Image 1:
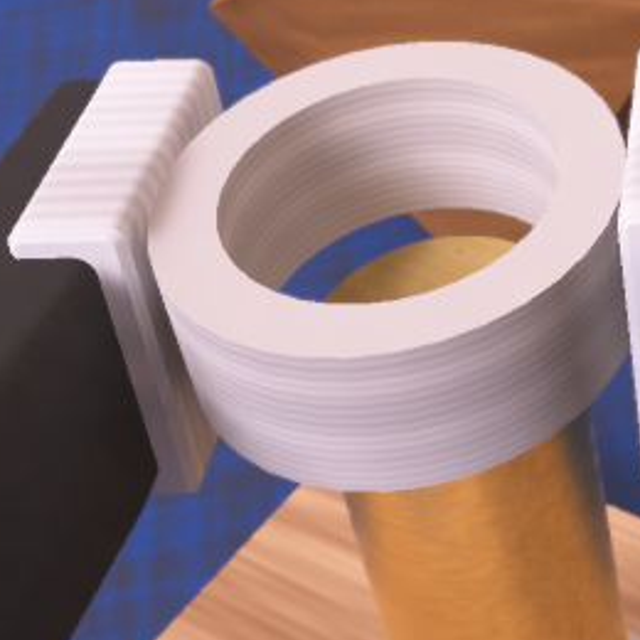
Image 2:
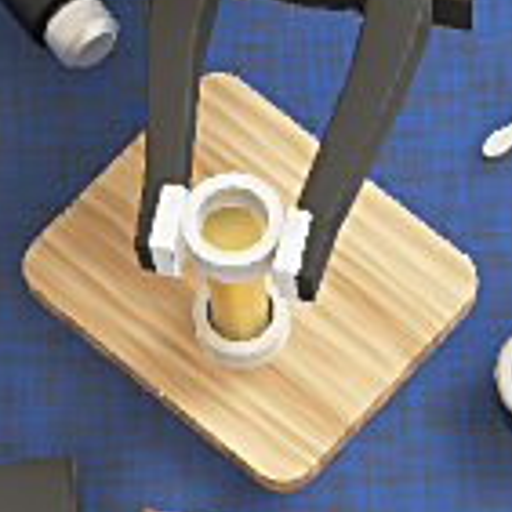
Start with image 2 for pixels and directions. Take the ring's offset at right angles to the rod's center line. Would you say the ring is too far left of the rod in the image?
No
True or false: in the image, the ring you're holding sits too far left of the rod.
False
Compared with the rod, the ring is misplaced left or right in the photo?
Right
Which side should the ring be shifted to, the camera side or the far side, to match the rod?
The far side, 1.1 mm.
